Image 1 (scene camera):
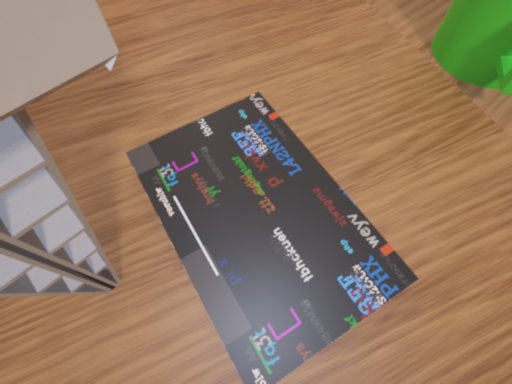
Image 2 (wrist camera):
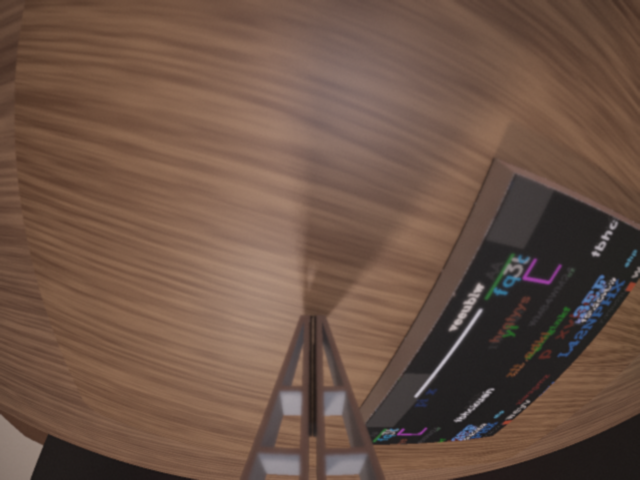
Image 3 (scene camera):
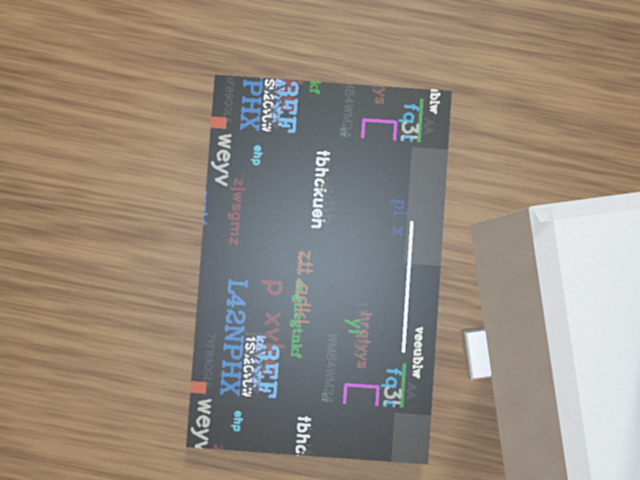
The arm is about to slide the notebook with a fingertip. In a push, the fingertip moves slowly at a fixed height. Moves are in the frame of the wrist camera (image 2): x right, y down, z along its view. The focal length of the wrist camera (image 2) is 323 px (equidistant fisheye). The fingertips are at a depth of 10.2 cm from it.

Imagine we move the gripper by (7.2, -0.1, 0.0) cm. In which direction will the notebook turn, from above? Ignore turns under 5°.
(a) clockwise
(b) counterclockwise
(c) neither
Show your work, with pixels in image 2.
The push goes from (313, 324) to (511, 310).
In image 2, it goes mostly right.
The center of mass is at (501, 357). Projected to the push's height, it's at (500, 353).
The push's line passes above the center of mass.
Pushing right, above the center of mass, turns it clockwise.
Answer: a

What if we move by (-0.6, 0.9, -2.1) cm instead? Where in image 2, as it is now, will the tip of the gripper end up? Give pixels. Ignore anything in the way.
(287, 376)
